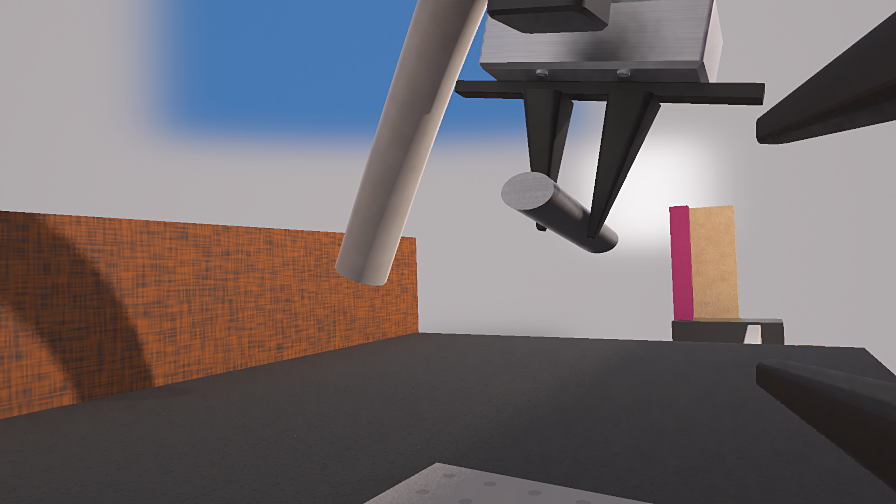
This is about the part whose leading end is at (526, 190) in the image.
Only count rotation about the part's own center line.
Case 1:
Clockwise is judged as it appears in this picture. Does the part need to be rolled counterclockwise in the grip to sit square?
No
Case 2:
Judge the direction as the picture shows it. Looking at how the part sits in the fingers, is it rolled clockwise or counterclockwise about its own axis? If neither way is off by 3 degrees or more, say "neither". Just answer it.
Counterclockwise
